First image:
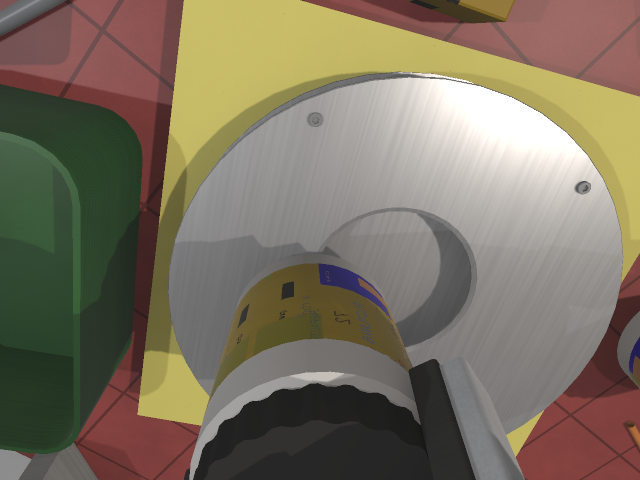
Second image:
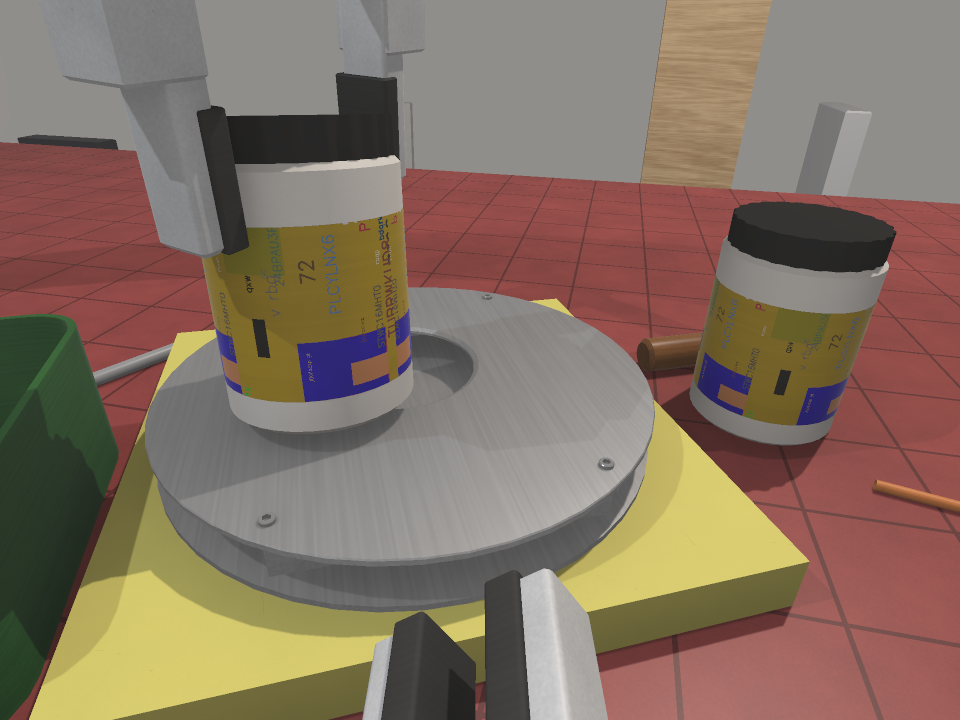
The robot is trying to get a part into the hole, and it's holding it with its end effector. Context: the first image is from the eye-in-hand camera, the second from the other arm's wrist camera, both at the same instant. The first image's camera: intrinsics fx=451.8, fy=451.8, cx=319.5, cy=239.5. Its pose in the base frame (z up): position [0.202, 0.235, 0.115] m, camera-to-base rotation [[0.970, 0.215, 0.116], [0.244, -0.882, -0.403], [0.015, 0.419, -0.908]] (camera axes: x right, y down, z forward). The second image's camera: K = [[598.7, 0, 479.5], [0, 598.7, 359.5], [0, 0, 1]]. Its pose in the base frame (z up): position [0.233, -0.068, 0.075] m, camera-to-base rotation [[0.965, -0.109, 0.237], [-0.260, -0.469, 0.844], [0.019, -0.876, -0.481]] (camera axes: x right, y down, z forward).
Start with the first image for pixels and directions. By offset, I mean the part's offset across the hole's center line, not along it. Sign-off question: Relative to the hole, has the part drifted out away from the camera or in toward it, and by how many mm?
Out away from the camera, 11 mm
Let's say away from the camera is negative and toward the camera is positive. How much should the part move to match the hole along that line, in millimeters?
+11 mm
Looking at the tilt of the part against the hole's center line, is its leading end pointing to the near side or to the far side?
Far side
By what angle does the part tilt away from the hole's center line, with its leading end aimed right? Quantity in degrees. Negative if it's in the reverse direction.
-2
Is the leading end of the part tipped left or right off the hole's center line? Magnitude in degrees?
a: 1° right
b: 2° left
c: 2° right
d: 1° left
b
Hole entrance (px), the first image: (392, 286)
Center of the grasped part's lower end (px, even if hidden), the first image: (312, 324)
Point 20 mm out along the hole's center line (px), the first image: (400, 314)
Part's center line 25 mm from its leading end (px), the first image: (313, 357)
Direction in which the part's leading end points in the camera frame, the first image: [-0.04, -0.31, 0.95]
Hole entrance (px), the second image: (394, 363)
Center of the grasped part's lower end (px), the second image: (325, 393)
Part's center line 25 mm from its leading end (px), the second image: (317, 328)
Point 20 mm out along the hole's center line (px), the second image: (391, 319)
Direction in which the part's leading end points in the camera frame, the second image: [0.01, 0.92, 0.38]
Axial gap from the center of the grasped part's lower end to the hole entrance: 4 mm
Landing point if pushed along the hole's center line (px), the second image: (326, 401)
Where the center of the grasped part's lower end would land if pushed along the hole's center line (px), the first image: (312, 319)
